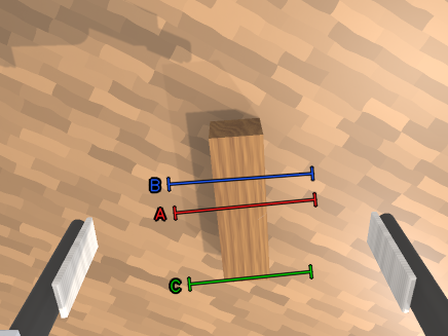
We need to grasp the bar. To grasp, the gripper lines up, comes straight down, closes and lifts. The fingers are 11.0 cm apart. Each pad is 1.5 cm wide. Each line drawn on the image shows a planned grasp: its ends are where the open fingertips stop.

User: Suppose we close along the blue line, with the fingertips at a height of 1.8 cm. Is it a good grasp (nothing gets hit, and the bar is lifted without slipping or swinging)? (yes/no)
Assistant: yes
